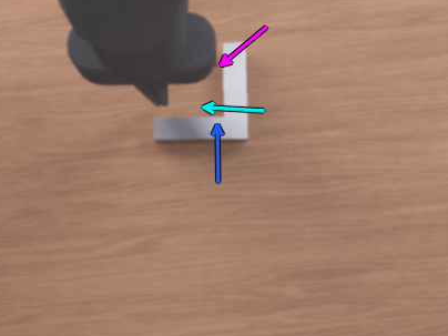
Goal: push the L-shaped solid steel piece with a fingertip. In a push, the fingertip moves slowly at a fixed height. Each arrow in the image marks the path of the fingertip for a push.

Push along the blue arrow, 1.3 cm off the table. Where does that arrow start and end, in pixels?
From (218, 181) to (217, 125)

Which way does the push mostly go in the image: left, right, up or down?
up

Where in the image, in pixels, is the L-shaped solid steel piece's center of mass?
(216, 108)

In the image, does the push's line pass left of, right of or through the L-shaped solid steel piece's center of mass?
Through it

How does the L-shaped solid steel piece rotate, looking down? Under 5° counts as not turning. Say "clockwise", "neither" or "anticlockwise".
neither
